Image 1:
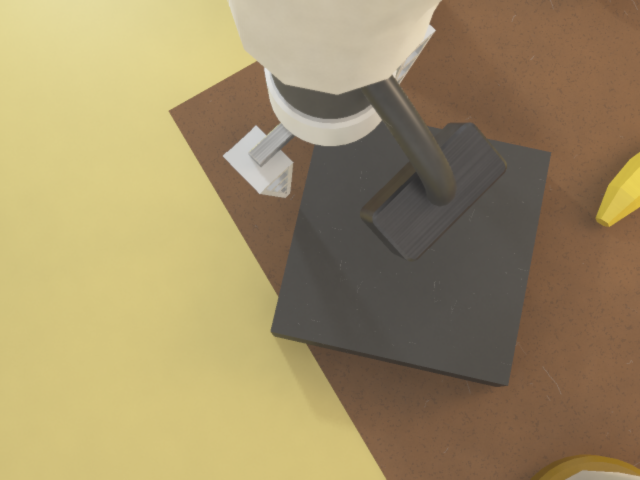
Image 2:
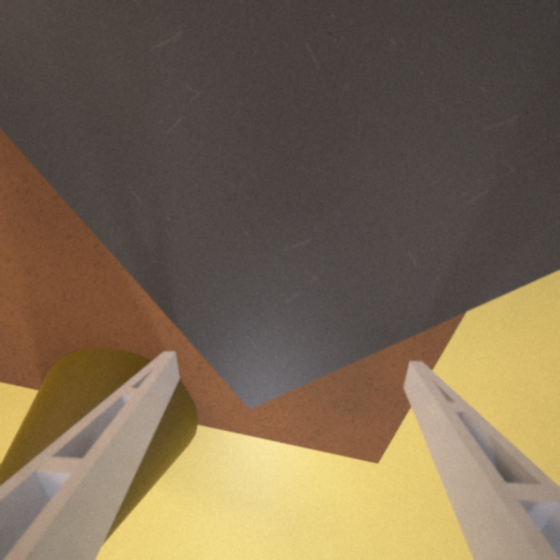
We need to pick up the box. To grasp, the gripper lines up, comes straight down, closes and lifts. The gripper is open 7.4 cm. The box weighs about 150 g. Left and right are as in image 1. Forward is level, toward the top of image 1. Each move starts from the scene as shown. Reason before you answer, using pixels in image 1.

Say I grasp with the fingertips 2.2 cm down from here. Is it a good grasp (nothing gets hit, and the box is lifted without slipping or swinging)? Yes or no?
Open fingertips: (285, 195) and (374, 112)
Their height above the table: 1.2 cm
Way in: clear.
The fingers overlap it by 2.1 cm from their tips.
They meet a corner or a slope.
That's too steep for friction to hold.
Answer: No

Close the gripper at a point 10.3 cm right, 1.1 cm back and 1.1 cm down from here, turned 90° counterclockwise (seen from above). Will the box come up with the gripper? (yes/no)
Open fingertips: (461, 122) and (554, 210)
Their height above the table: 2.4 cm
Way in: clear.
The fingers overlap it by 0.9 cm from their tips.
They meet a corner or a slope.
That's too steep for friction to hold.
Answer: no
